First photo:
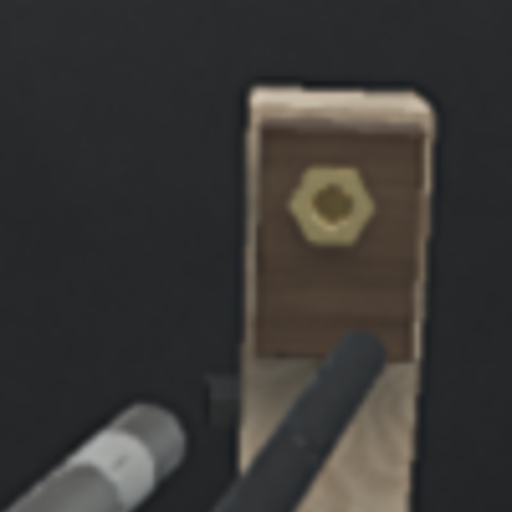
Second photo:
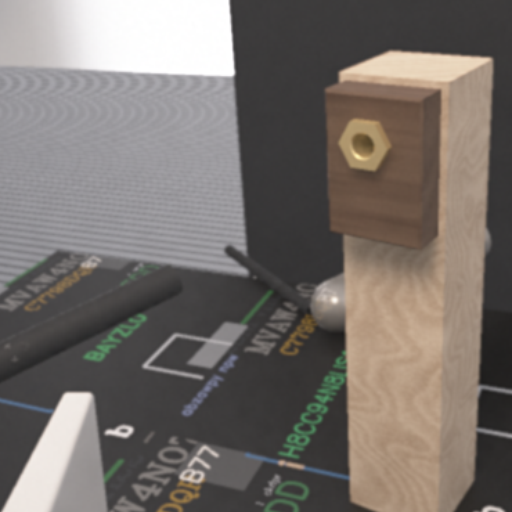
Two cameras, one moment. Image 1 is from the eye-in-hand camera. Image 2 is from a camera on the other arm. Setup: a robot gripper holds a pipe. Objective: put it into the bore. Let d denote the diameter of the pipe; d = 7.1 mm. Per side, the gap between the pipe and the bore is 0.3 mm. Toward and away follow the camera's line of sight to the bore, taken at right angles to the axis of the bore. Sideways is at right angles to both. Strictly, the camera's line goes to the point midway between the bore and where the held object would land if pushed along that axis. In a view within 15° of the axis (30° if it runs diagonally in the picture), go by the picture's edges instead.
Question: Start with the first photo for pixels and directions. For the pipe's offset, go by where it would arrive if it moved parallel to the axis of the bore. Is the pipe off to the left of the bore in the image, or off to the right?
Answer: It's off to the right.
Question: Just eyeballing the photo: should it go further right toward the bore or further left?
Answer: It should go further left.
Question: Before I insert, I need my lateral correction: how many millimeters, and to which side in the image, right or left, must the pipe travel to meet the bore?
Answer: 2.1 mm, left
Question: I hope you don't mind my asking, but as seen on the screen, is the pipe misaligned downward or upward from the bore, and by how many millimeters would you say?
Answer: Downward, 4.4 mm
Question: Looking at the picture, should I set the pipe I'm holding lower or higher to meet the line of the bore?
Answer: higher
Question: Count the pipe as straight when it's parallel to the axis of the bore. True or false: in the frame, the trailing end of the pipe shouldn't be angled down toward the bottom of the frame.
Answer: True
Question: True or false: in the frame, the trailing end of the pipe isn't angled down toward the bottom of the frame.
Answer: False
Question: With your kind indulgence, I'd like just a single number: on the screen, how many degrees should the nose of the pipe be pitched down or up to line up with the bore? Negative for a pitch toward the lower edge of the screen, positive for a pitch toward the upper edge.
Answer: -4°
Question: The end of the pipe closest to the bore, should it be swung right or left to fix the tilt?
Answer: It should be swung left.
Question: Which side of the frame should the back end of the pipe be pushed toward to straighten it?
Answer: Right
